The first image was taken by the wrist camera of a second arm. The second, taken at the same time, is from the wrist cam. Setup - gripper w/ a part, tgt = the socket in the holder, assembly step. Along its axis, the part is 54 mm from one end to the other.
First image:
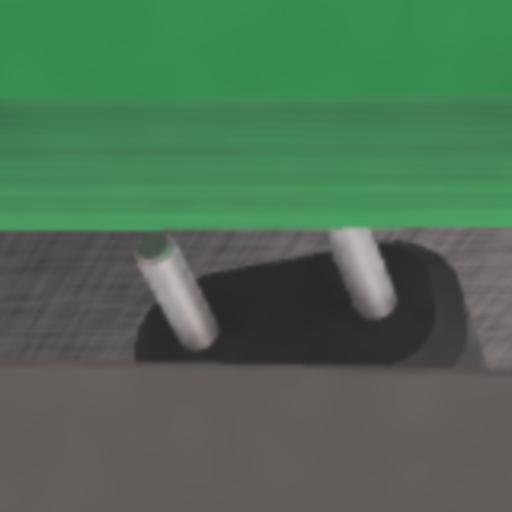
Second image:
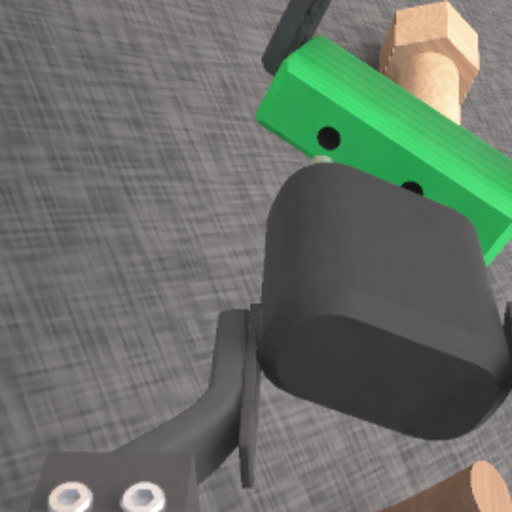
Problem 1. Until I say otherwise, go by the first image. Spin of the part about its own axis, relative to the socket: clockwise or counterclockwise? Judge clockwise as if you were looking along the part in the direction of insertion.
Counterclockwise
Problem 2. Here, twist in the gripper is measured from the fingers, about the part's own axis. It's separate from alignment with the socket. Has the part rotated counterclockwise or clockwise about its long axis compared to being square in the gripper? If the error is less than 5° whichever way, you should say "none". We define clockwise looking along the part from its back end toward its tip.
Clockwise
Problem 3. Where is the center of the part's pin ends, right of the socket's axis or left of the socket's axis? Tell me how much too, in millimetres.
1.8 mm right
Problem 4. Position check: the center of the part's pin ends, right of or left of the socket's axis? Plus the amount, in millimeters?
1.8 mm right
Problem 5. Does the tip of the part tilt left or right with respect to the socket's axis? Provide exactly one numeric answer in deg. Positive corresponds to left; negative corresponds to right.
20
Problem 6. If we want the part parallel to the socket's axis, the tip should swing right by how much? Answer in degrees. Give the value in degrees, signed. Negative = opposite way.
20
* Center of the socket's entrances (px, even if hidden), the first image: [228, 168]
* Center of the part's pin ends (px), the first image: [243, 227]
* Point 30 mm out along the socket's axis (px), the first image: [217, 348]
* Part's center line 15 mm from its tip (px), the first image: [285, 317]
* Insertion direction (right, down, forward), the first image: [-0.03, -0.72, -0.69]
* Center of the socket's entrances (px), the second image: [369, 165]
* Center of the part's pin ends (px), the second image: [367, 183]
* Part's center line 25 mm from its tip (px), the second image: [375, 259]
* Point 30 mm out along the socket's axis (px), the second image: [321, 229]
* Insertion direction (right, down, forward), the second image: [0.36, -0.49, 0.80]
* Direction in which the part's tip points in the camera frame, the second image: [0.04, -0.61, 0.79]
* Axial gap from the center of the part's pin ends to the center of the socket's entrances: 8.2 mm
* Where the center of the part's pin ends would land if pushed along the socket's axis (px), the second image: [379, 167]
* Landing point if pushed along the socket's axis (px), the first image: [247, 173]
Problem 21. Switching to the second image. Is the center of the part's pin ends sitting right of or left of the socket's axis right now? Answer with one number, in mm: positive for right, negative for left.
1.9
